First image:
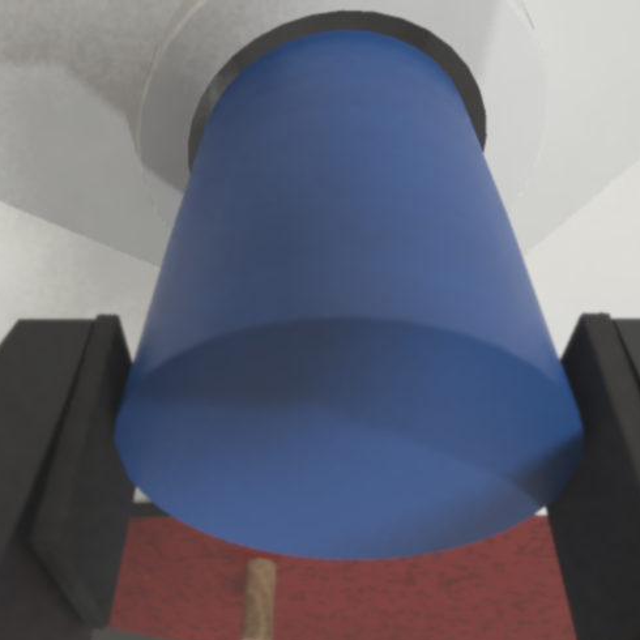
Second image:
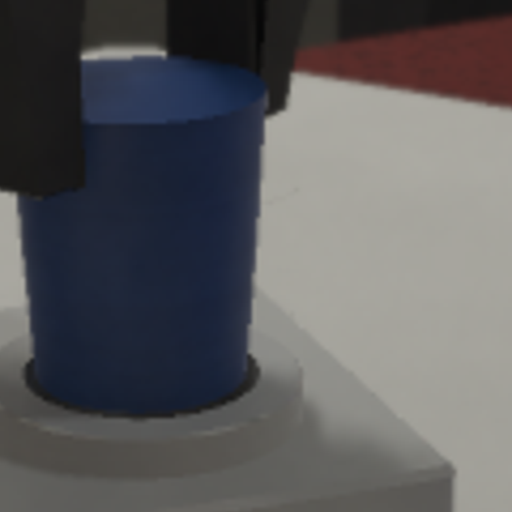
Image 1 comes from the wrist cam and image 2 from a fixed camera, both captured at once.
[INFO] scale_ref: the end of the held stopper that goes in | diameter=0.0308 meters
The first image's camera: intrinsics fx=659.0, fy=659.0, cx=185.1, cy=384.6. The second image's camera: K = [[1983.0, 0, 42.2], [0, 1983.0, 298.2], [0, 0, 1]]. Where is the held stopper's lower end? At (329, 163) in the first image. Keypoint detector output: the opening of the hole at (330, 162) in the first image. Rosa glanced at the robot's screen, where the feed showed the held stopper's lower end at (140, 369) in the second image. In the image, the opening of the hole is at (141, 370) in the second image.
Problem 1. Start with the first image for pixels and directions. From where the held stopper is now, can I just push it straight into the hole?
Yes. It's lined up and straight, so push it straight in.
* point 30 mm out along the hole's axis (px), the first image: (333, 377)
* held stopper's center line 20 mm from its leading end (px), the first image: (330, 292)
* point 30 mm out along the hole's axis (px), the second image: (138, 154)
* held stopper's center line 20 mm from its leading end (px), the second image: (138, 227)
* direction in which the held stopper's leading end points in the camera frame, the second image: [0.03, 0.93, 0.36]
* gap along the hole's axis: 0.2 mm
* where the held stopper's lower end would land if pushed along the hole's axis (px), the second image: (140, 370)
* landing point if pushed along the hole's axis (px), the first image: (329, 162)
